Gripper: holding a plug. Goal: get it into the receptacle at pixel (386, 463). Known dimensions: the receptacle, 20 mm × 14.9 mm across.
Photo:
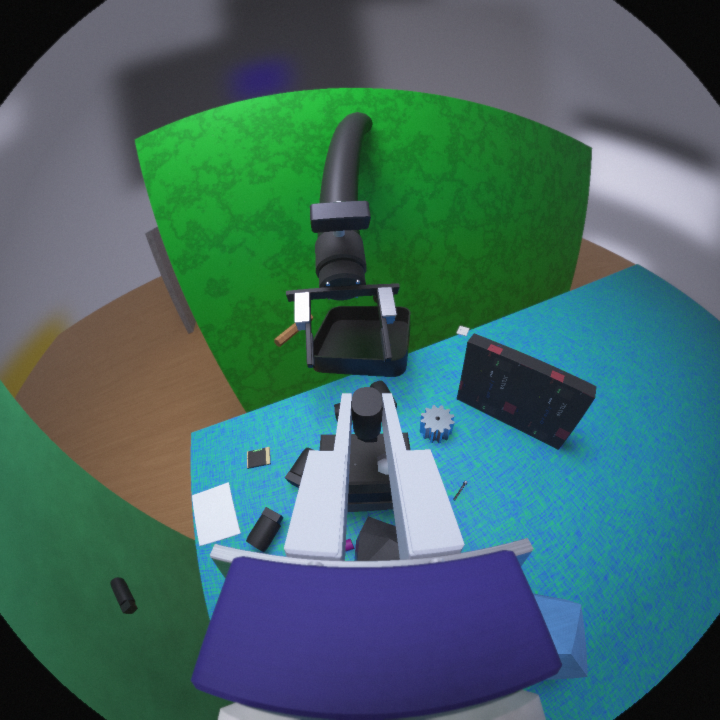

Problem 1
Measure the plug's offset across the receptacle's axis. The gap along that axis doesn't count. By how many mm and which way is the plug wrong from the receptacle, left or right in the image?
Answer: 17.8 mm left

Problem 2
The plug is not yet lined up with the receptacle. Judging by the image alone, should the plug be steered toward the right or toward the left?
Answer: Toward the right

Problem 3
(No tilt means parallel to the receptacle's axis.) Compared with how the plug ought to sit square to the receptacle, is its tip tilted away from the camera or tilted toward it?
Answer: Away from the camera

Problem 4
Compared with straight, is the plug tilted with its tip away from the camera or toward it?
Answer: It's tilted with its tip away from the camera.

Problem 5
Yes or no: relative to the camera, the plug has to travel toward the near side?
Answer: Yes

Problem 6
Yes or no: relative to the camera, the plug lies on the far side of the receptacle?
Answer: Yes

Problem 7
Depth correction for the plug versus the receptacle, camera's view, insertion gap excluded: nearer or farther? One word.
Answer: nearer
